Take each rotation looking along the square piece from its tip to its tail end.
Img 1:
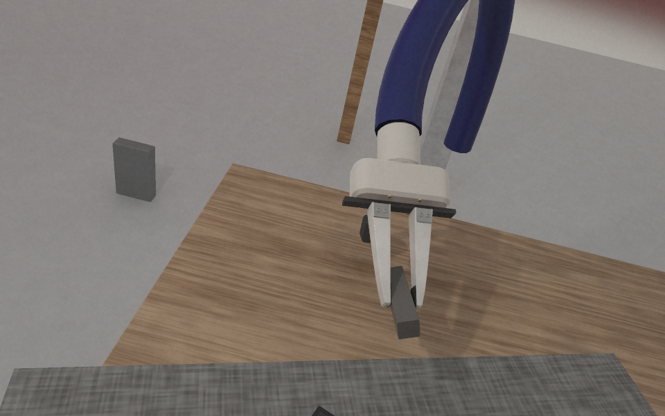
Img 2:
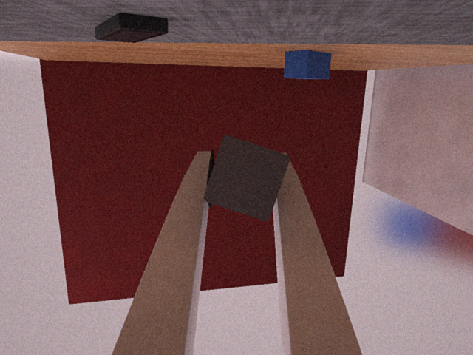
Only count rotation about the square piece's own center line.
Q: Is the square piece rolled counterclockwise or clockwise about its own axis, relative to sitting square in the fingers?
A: Counterclockwise
